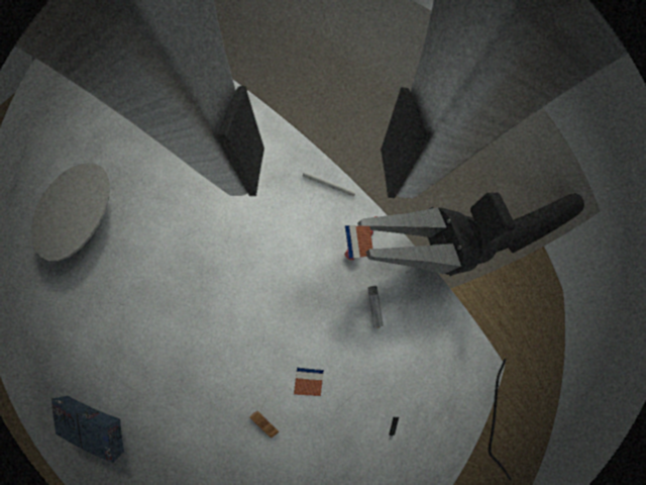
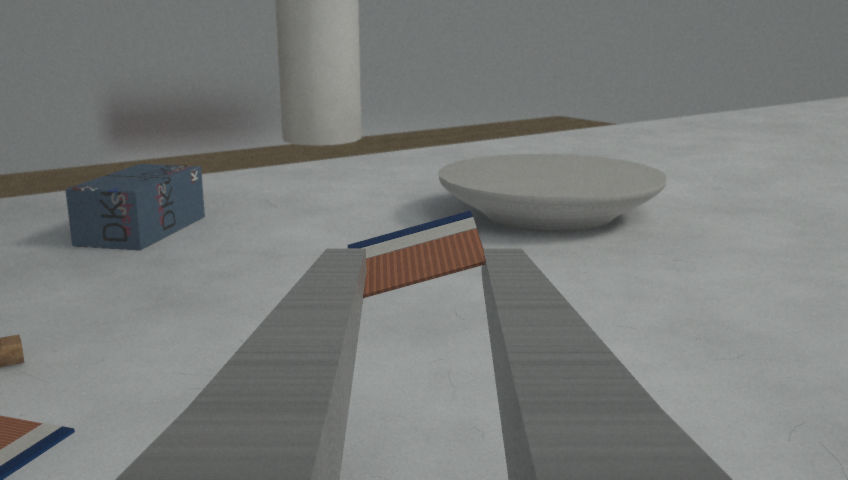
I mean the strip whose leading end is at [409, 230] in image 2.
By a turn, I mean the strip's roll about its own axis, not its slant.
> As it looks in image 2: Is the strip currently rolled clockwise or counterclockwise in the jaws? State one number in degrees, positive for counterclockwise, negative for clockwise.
+15.5
